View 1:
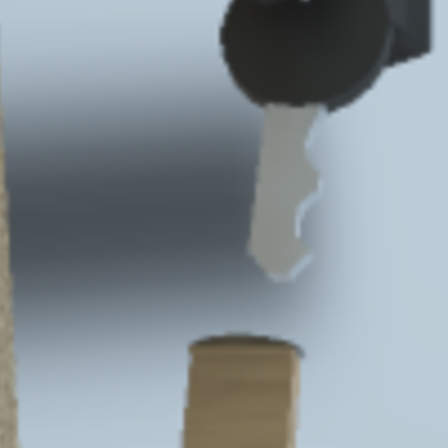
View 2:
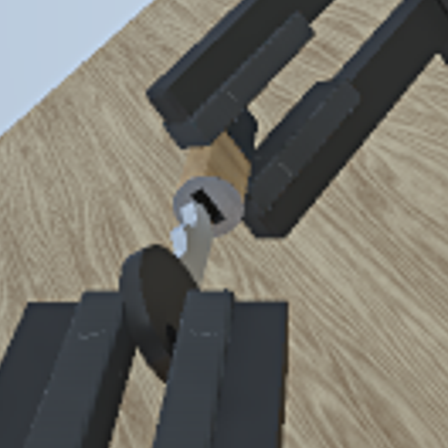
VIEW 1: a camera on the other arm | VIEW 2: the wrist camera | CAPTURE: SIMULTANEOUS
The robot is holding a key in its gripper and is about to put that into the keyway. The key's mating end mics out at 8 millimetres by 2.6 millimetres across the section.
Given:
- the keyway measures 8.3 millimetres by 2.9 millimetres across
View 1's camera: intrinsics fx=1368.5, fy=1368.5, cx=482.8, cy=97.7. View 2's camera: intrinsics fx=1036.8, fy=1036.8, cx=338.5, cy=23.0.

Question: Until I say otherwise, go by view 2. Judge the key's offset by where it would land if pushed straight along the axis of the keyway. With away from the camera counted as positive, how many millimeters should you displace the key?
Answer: 3.8 mm
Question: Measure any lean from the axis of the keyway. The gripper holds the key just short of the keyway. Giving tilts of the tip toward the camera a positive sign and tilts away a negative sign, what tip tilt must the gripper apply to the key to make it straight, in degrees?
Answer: +3°
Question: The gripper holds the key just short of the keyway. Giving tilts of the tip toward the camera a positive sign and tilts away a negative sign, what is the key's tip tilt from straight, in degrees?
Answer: -3°
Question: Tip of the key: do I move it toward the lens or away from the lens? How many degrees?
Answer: Toward the lens, 3°
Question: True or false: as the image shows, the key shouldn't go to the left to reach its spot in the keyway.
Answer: True
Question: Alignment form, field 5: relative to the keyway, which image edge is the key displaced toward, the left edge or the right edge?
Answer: Left edge
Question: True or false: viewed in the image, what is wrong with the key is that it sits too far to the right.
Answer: False
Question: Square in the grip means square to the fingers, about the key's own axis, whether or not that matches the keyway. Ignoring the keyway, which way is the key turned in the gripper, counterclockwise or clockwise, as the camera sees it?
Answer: It's turned counterclockwise in the gripper.
